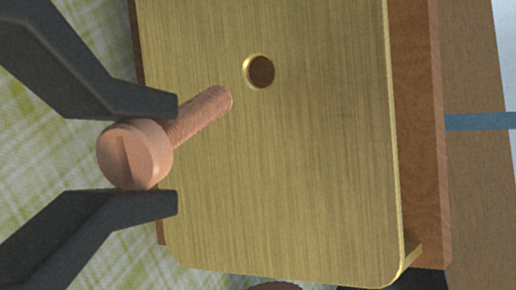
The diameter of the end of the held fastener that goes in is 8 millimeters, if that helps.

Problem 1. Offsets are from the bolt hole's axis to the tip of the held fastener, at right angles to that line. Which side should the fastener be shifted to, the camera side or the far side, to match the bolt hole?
The camera side, 4 mm.
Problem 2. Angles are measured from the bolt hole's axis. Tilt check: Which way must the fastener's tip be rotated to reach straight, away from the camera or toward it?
The tip must be rotated 7° toward the camera.
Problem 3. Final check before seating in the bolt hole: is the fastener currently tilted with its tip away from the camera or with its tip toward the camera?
It is tilted with its tip 7° away from the camera.
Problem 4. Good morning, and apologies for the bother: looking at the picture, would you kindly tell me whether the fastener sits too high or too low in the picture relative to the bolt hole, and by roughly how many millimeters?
Too low, by 5 mm
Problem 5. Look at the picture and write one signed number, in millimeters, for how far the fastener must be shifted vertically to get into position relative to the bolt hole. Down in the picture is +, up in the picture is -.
-5 mm
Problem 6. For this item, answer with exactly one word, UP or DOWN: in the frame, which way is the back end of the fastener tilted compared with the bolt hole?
DOWN
